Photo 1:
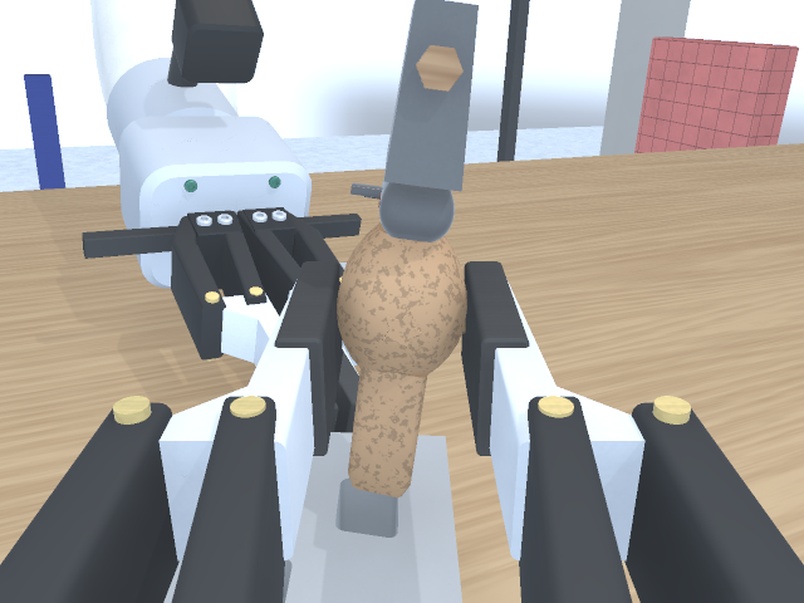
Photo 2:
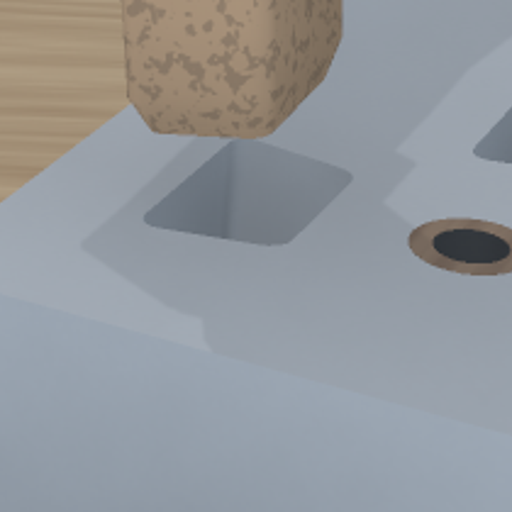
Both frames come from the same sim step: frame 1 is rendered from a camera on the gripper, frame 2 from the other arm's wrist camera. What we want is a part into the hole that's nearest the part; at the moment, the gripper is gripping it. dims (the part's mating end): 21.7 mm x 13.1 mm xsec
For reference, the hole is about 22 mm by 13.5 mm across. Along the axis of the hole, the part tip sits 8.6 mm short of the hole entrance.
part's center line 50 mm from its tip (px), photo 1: (408, 252)
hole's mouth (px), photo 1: (367, 503)
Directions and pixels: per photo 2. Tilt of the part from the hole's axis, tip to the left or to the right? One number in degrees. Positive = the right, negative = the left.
6
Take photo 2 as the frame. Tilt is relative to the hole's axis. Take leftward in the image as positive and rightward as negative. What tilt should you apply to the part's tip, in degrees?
6°
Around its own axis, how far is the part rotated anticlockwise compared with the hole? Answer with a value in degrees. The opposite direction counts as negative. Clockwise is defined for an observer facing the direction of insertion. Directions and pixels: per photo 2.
0
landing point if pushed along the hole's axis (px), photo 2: (235, 188)
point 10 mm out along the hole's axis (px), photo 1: (369, 466)
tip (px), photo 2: (242, 98)
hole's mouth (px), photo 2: (254, 193)
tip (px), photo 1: (378, 472)
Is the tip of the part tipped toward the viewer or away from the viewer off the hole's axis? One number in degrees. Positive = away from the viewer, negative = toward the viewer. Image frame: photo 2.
1
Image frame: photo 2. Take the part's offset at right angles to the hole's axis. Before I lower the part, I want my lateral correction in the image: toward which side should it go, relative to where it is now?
The right.
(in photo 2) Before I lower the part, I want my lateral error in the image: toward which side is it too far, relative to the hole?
The left.
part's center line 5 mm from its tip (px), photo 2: (241, 44)
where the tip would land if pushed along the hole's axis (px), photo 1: (376, 504)
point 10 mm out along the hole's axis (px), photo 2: (264, 88)
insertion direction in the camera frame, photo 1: [-0.04, 0.93, 0.37]
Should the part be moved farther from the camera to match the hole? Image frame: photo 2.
No
